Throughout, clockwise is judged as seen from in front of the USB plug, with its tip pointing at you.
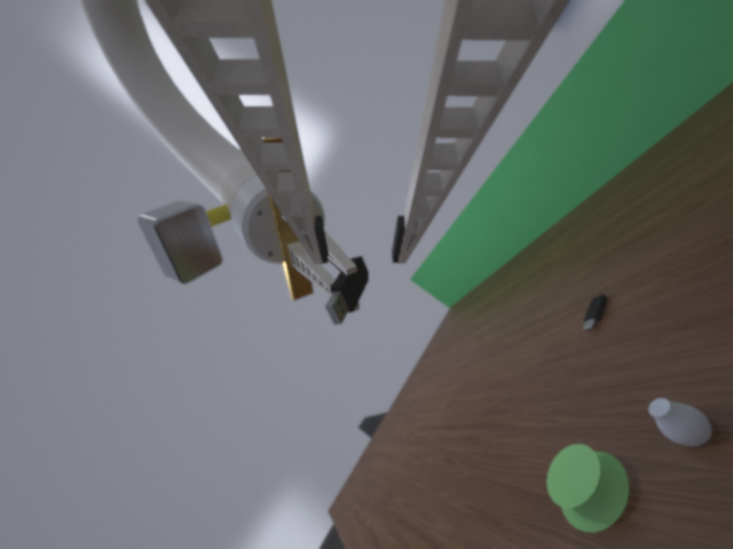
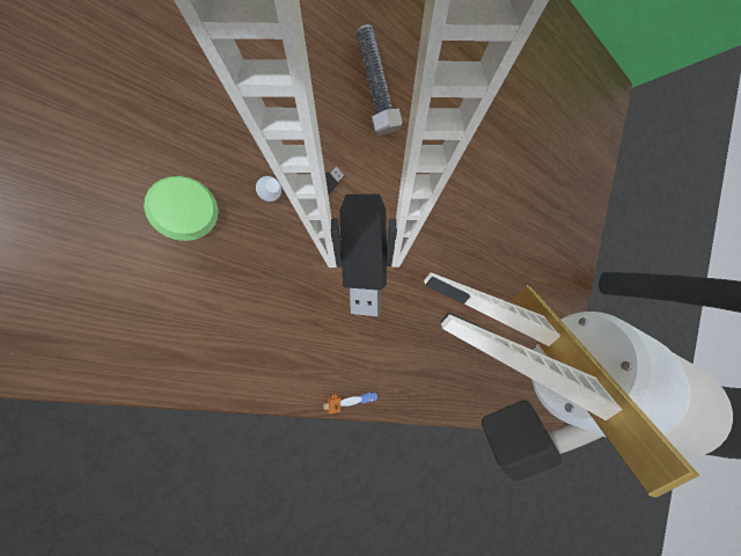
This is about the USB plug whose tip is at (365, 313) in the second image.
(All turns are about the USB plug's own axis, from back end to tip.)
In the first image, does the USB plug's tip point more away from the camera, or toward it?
Toward
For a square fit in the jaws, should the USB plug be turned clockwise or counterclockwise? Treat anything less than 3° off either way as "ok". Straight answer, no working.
Clockwise
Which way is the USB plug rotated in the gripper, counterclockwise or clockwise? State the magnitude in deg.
Counterclockwise, 18°
